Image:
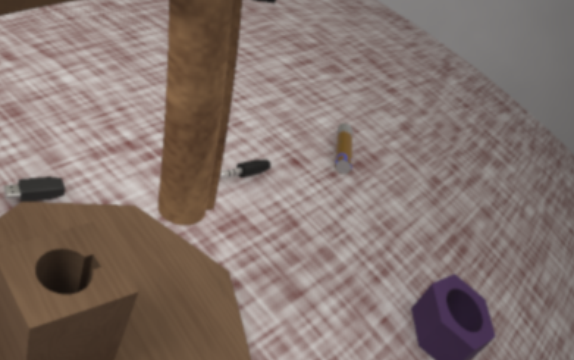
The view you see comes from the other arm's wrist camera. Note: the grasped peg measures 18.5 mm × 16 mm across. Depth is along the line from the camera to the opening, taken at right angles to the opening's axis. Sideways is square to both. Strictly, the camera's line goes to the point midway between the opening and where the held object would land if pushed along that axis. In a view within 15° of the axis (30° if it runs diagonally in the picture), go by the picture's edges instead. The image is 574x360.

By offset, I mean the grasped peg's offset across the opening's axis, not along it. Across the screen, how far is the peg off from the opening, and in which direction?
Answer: 30.4 mm to the right
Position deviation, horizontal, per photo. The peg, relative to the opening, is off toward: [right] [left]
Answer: Right
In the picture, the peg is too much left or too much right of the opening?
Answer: Too much right
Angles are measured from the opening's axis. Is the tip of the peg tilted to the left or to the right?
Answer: The tip is tilted to the right.
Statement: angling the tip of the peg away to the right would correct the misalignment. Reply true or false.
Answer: false
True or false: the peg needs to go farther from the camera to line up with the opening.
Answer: False
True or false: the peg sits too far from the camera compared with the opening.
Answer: True
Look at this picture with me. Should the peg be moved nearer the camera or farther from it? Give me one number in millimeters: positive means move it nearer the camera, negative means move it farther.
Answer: +33.0 mm
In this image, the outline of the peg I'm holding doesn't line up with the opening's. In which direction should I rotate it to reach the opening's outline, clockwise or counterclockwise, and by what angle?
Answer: Counterclockwise, 18°.
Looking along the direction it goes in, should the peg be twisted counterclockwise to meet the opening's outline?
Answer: Yes.
